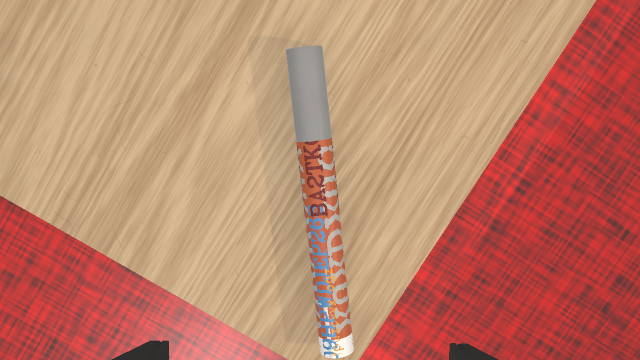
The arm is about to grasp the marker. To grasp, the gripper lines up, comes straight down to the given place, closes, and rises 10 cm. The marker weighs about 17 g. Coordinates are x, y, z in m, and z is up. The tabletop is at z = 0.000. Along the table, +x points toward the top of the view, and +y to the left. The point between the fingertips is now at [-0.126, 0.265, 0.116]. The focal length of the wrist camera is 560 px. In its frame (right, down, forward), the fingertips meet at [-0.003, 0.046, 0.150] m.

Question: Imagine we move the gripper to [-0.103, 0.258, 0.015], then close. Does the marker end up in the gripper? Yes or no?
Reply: No
